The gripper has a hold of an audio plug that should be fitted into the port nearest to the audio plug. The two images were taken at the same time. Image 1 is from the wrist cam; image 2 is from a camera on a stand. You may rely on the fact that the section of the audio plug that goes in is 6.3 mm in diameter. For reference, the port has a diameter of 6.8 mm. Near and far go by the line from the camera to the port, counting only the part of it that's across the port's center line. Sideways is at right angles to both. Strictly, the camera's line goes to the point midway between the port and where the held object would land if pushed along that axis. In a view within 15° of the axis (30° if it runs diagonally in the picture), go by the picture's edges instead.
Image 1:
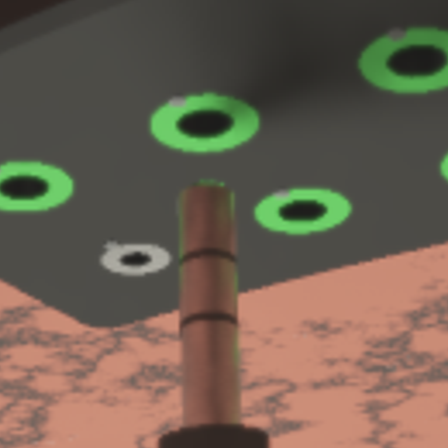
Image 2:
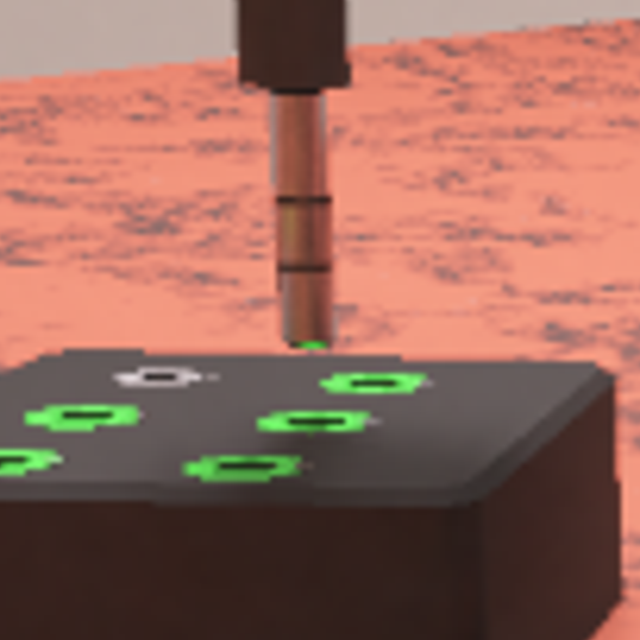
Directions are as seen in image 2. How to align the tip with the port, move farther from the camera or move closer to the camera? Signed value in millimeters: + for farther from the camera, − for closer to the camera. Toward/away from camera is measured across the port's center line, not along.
0.0
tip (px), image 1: [206, 190]
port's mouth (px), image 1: [205, 123]
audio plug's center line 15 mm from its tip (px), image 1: [208, 310]
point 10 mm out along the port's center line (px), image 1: [205, 198]
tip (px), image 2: [309, 345]
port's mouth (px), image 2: [314, 422]
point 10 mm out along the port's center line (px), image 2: [310, 337]
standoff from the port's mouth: 9.0 mm
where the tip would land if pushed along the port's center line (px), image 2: [314, 422]
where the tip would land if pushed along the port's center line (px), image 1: [205, 123]
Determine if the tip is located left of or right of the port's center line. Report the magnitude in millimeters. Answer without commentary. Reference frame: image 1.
0.1 mm right
